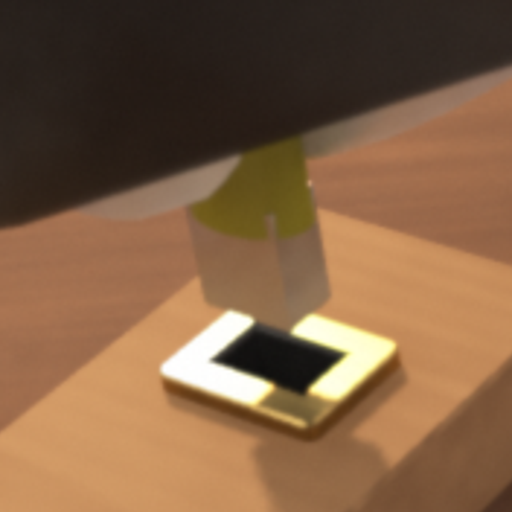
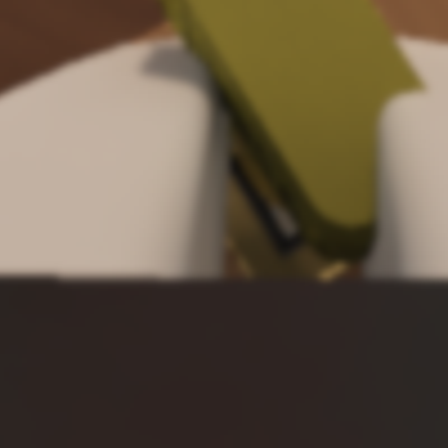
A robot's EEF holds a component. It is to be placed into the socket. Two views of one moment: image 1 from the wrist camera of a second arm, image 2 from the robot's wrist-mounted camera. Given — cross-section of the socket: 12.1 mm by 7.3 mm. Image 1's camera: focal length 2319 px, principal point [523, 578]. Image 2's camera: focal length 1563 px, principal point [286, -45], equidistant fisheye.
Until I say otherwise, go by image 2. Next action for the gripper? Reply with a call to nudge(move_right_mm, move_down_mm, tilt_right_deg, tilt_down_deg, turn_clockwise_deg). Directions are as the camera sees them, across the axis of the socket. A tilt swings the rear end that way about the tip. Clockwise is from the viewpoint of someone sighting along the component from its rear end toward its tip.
nudge(-0.1, 0.1, 0, 0, 0)
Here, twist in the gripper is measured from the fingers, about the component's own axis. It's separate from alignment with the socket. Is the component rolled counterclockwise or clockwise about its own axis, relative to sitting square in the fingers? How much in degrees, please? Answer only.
32° counterclockwise
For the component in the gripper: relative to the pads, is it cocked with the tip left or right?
Left
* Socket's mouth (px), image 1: [278, 357]
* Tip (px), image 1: [268, 302]
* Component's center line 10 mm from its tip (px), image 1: [253, 220]
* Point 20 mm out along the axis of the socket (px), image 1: [246, 194]
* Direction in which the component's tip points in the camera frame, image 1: [0.08, 0.75, 0.66]
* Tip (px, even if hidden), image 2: [286, 168]
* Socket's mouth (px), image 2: [284, 182]
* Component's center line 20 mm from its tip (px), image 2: [292, 126]
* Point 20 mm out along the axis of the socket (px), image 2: [288, 142]
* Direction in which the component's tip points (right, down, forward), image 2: [-0.03, 0.31, 0.95]
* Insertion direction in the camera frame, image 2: [-0.02, 0.31, 0.95]
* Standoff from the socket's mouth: 7 mm
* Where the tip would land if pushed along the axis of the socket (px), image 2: [285, 180]
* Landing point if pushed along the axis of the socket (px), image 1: [278, 356]
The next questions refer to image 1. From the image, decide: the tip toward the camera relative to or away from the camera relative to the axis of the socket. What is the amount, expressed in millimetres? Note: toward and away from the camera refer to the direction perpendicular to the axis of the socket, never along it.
0 mm
